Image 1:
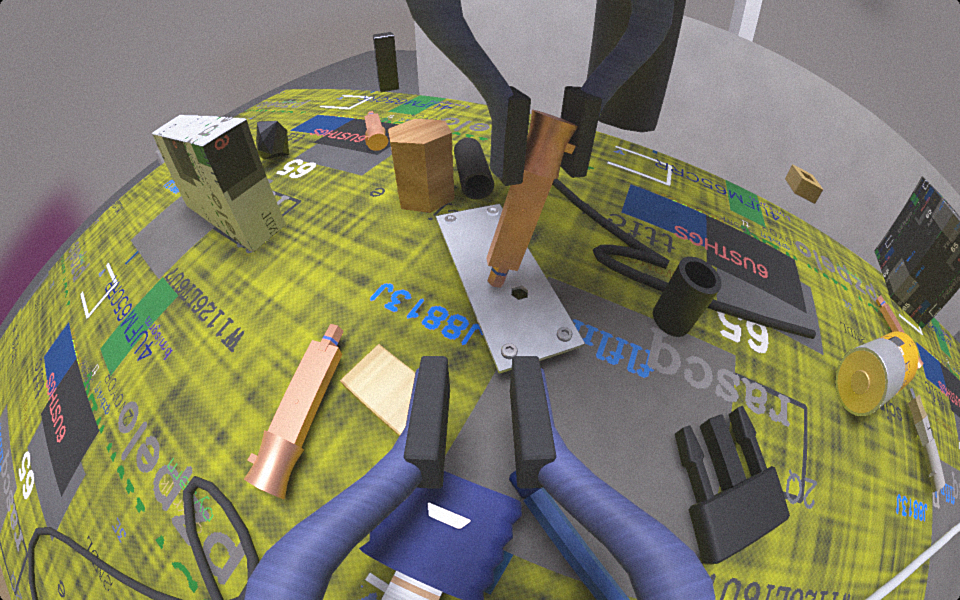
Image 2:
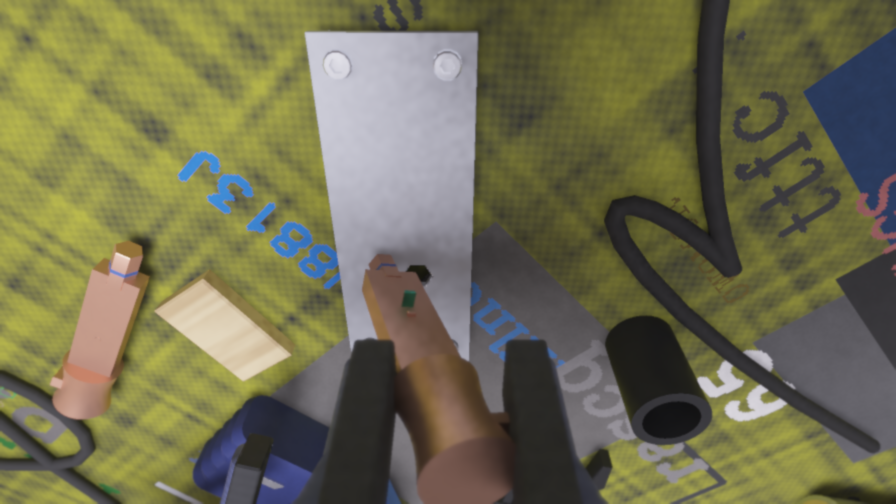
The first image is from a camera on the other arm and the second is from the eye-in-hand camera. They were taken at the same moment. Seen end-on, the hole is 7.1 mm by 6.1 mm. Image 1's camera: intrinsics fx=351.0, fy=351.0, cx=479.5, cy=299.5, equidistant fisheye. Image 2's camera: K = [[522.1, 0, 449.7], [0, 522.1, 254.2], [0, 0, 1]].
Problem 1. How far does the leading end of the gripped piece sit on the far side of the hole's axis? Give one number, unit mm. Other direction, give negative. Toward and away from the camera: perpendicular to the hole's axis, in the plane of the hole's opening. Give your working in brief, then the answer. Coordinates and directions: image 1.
Image 1: tip at [495, 282], hole at [519, 292]
Image 2: tip at [381, 264], hole at [417, 276]
Let g be the gap along the axis, d the offset away from image 1's camera, and s the offset to the right in image 1
s ≈ -9.4 mm
In image 1 it looks 2.1 mm out along the axis: 0.65 g + 0.76 d + 0.04 s = 2.1
In image 2 it looks -1.7 mm out along the axis: 0.59 g - 0.76 d + 0.26 s = -1.7
Solving: g = 2.6 mm, d = 1.0 mm
Final answer: 1.0

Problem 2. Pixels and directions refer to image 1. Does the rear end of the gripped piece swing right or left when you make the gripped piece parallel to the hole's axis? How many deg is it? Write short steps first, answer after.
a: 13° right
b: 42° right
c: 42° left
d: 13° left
Tip at [495, 282]
50 mm back along its center line: [541, 154]
If it were straight, that would be at [502, 161]
The difference has a component of 38.8 px right
At about 3.45 px/mm, that's 38.8 / 3.45 = 11.2 mm
Its rear end leans asin(11.2 / 50) = 13° that way, so its tip points left
Final answer: d

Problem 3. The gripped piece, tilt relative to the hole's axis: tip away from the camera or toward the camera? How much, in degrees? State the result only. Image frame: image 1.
15° toward

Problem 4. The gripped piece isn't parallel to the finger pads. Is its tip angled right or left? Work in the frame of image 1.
Left

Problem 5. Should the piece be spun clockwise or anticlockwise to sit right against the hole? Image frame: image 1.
anticlockwise

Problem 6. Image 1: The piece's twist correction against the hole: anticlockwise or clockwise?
The twist correction is anticlockwise.

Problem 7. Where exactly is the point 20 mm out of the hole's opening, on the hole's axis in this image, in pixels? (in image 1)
[525, 253]

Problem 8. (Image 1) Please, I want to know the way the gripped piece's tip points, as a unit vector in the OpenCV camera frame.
[-0.27, 0.76, 0.59]

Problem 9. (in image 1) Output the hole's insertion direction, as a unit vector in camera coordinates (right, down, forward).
[-0.01, 0.63, 0.78]

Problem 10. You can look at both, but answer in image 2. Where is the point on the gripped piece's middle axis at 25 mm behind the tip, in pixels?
[406, 321]

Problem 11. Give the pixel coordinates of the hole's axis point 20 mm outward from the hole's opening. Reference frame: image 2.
[411, 332]

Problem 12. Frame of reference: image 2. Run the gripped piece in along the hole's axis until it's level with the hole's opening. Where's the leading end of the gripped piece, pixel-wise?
[383, 258]

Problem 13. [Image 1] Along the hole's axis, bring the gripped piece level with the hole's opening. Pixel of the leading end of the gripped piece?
[495, 287]

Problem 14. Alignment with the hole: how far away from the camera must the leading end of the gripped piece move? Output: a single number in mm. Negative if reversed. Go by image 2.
3.5

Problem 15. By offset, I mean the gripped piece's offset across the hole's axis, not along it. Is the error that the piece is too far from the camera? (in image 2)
No
